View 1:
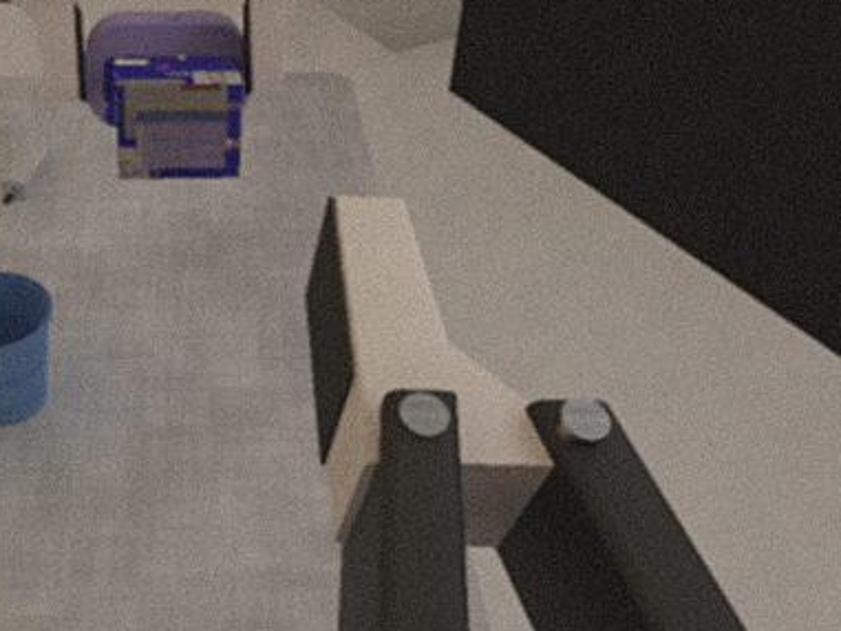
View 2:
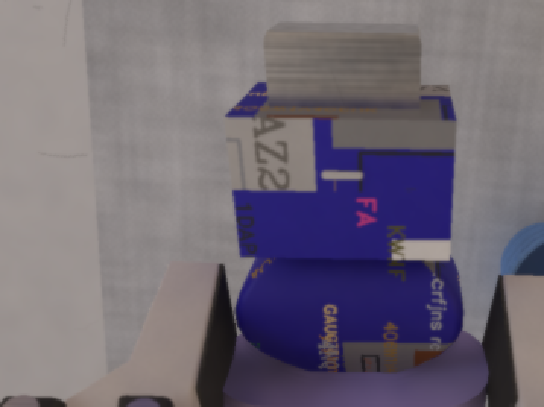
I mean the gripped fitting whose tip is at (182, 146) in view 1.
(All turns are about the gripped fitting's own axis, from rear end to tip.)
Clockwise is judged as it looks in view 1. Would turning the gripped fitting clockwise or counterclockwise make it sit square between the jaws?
counterclockwise
